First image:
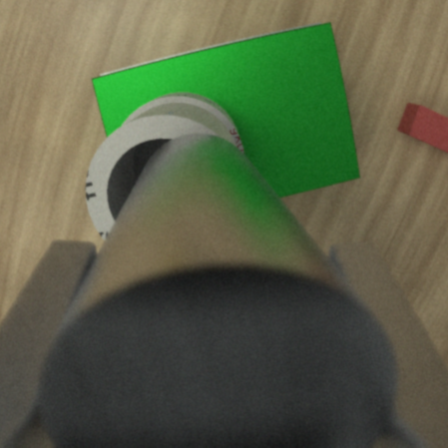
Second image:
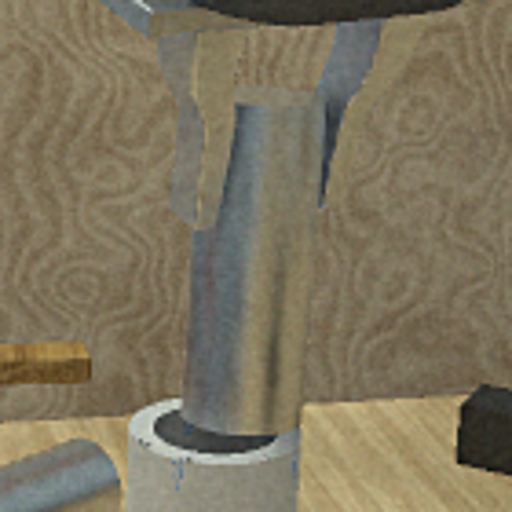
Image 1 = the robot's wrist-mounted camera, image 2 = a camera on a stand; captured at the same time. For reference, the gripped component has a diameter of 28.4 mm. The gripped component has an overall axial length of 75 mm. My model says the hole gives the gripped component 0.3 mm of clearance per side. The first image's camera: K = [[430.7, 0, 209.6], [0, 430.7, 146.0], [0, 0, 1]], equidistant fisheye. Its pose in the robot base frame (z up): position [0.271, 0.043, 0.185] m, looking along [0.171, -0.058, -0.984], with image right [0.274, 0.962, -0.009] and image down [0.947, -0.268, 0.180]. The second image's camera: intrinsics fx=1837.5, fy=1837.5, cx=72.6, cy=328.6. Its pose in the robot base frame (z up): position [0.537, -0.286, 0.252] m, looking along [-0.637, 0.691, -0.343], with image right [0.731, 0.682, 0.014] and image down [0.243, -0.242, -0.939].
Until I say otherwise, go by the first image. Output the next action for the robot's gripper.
Tilt the gripped component's rear end 3° left and 3° farther from the camera, pivoting on its tip. Shift the gripped component 7.6 mm left and 3.6 mm farther from the camera. Then guide it straight in.
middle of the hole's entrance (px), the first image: (164, 197)
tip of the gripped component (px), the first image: (198, 192)
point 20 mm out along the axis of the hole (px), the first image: (153, 226)
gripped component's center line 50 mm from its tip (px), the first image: (207, 287)
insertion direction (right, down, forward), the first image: [0.01, -0.18, 0.98]
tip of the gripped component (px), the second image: (240, 415)
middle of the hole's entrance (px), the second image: (215, 429)
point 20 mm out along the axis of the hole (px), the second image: (218, 348)
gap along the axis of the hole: 1.2 mm
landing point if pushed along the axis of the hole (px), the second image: (240, 420)
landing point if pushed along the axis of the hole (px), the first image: (198, 191)
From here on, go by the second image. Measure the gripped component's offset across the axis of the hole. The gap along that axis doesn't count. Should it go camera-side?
Yes.
